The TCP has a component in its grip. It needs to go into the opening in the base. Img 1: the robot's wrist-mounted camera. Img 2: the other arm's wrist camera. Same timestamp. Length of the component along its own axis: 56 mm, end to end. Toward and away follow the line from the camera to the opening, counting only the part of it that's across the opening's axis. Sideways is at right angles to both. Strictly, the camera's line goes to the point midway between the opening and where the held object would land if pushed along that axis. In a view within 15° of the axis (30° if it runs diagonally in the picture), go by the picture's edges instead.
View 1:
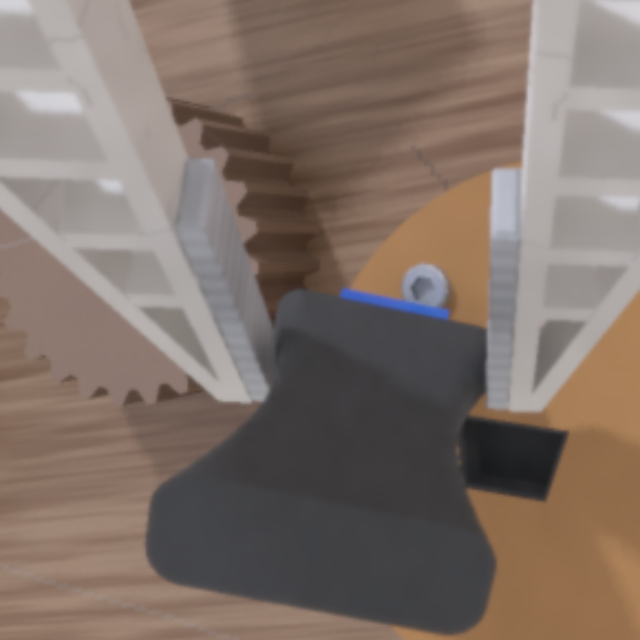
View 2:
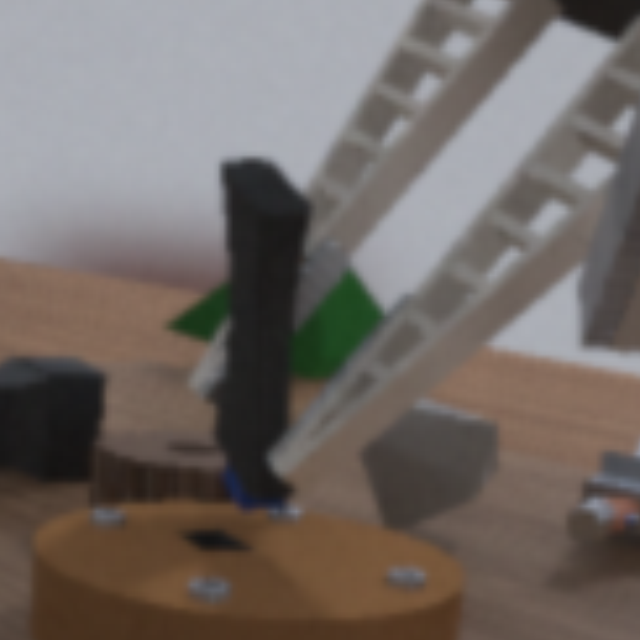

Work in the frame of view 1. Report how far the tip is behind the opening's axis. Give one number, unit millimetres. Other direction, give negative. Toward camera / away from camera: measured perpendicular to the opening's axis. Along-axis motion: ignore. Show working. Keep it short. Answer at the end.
View 1: tip at (391, 328), opening at (507, 458)
View 2: tip at (252, 494), opening at (212, 540)
Let g be the gap along the axis, d the offset away from view 1's camera, and s the offset downward in view 1
s ≈ -19.2 mm
In view 1 it looks 2.8 mm out along the axis: 0.31 g + 0.93 d + 0.21 s = 2.8
In view 2 it looks 8.4 mm out along the axis: 0.97 g + 0.14 d - 0.2 s = 8.4
Solving: g = 3.8 mm, d = 6.1 mm
Answer: 6.1
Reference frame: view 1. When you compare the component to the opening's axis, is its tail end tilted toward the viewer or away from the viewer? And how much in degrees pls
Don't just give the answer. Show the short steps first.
Tip at (391, 328)
50 mm back along its center line: (332, 520)
If it were straight, that would be at (154, 373)
The difference has a component of 89.9 px toward the viewer
At about 11.74 px/mm, that's 89.9 / 11.74 = 7.7 mm
Its tail end leans asin(7.7 / 50) = 9° that way, so its tip points away from the viewer
Answer: Toward, 9°
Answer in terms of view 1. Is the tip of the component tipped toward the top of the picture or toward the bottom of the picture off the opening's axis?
Up
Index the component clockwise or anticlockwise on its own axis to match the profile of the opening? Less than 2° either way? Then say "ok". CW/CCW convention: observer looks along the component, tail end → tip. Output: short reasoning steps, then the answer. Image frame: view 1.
Across its tip, its midline runs from (342, 318) to (439, 338)
Matched to the opening, that would run from (342, 324) to (439, 332)
So it's rolled about 8° clockwise
Answer: Anticlockwise
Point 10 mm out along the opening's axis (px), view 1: (483, 474)
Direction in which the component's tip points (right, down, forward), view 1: [0.01, -0.37, 0.93]
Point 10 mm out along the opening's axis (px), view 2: (217, 478)
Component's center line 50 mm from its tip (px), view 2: (263, 220)
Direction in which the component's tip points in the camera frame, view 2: [-0.07, 0.89, 0.45]
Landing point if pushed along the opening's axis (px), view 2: (250, 515)
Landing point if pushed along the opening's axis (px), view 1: (402, 326)
